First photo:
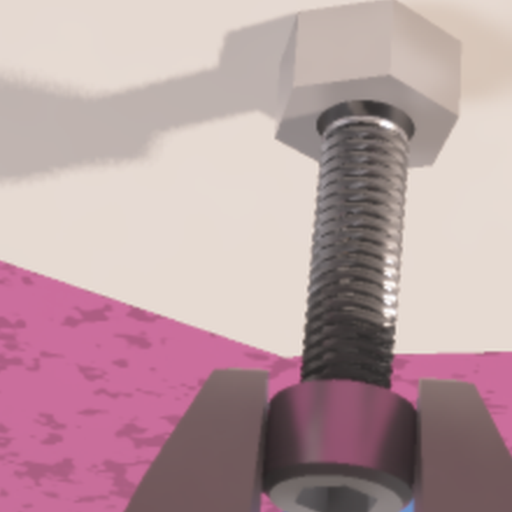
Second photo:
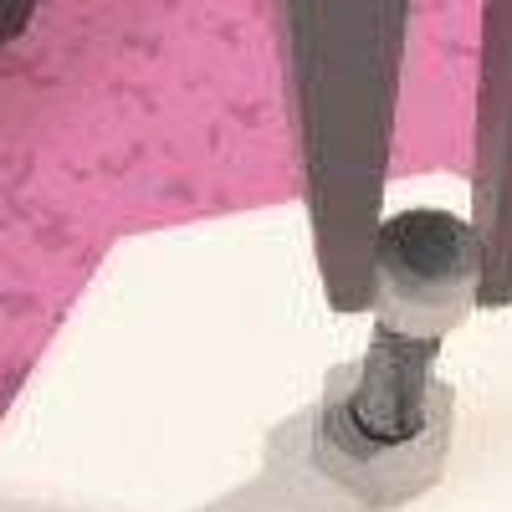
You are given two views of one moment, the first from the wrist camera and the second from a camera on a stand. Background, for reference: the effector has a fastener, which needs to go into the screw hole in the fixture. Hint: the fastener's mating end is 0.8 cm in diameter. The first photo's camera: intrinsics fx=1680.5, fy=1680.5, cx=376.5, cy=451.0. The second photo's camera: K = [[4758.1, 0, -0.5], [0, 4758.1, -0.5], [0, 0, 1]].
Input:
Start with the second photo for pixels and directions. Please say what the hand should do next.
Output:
It's lined up and straight, so push it straight in.

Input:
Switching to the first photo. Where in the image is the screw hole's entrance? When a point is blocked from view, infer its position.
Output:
[365, 127]

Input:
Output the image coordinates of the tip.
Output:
[365, 138]

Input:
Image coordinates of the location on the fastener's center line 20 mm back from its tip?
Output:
[349, 338]

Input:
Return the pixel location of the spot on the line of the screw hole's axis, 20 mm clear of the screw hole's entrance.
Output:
[355, 329]

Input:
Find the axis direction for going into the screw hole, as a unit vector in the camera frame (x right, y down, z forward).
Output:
[0.04, -0.93, 0.37]

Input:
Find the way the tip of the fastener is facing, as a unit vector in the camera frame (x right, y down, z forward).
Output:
[0.07, -0.92, 0.39]

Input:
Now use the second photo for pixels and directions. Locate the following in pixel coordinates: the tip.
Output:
[389, 405]

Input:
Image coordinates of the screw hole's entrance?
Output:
[387, 410]

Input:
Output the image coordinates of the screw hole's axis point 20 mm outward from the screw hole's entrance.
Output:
[415, 327]

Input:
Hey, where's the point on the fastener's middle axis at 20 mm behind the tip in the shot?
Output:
[411, 319]

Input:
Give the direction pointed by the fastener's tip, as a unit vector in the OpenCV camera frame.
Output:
[-0.05, 0.55, 0.84]

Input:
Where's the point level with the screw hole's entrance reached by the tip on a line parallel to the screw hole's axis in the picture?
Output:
[388, 410]

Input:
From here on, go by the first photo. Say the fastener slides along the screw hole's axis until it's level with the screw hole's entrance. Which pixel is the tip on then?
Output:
[366, 127]
